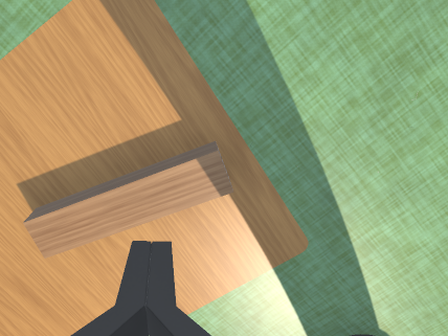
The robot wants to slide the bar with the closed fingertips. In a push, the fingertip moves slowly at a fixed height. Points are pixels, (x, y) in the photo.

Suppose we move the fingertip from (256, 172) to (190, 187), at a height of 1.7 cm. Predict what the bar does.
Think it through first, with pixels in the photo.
In the photo, it goes mostly left.
The center of mass is at (128, 200).
The push's line passes through the center of mass.
Pushing left, through the center of mass, slides it with almost no turn.
Answer: It slides along with almost no turn.
